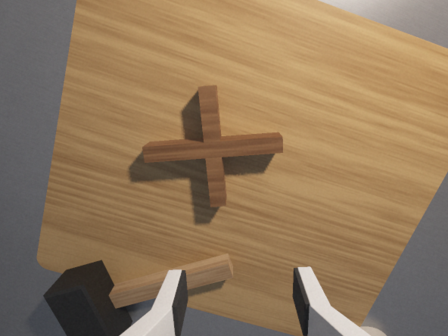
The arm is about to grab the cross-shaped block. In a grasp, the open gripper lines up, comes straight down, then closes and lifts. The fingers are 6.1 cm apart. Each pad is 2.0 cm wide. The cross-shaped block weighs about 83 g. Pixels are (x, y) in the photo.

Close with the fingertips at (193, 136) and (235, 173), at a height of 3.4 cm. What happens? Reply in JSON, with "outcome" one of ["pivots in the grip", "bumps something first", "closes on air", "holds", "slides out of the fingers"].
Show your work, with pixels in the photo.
Way in: clear.
Between the pads: nothing. They close 0.5 cm short of it.
Answer: {"outcome": "closes on air"}
